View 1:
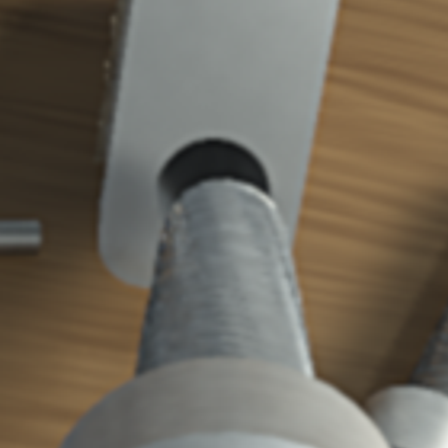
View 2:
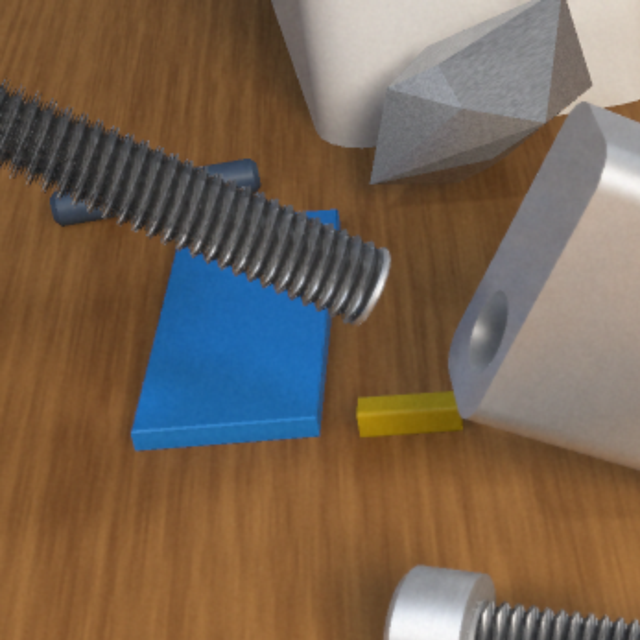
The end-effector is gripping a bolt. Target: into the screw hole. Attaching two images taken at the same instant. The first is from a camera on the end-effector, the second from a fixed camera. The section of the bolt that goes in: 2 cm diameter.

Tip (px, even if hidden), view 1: [223, 240]
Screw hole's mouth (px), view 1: [212, 193]
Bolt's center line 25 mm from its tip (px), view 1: [223, 284]
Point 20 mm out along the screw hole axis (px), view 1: [219, 228]
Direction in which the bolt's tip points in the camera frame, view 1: [0.00, -0.27, 0.96]
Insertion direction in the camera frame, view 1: [-0.06, -0.35, 0.93]
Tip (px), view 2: [372, 288]
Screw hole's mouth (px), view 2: [488, 332]
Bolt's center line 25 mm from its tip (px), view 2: [272, 244]
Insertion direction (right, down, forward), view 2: [0.87, 0.26, 0.42]
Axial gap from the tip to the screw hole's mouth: 30.4 mm
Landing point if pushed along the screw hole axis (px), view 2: [490, 326]
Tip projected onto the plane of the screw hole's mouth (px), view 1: [213, 186]
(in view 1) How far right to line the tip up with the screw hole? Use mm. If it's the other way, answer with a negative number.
-0.3
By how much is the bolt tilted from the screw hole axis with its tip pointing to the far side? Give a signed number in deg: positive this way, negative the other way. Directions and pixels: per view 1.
5
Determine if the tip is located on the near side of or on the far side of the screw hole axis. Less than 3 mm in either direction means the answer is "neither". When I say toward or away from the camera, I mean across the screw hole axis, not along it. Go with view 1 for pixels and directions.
neither
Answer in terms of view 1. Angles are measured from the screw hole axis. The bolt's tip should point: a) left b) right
a
